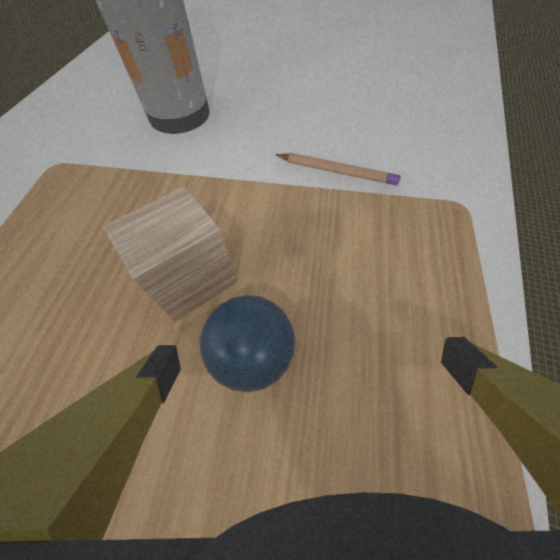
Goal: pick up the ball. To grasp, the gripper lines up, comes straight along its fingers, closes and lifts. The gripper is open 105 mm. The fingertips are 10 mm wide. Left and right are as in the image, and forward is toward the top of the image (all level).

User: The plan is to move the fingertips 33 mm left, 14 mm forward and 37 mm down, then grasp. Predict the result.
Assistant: It's held firmly, and lifts cleanly.
